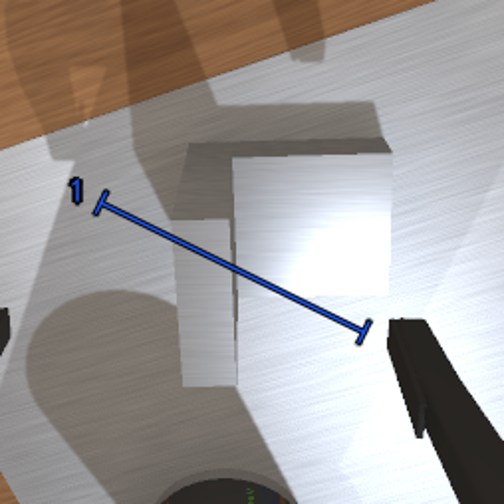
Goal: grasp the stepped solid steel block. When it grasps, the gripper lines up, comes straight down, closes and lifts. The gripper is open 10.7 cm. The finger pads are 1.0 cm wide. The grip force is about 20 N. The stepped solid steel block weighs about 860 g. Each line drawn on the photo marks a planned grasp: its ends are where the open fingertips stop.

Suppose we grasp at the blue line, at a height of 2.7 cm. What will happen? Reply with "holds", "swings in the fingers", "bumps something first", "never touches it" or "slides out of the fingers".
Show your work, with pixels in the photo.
Open fingertips: (101, 202) and (363, 332)
Way in: clear.
The fingers overlap it by 3.3 cm from their tips.
Width at the pads: 2.5 cm
Once gripped, the pads press on it about 25° from head-on.
Weight: about 860 g
Center of mass: (259, 235), 1.8 cm horizontally from the middle of where it's gripped
That's more twist than the pads can resist.
Answer: swings in the fingers
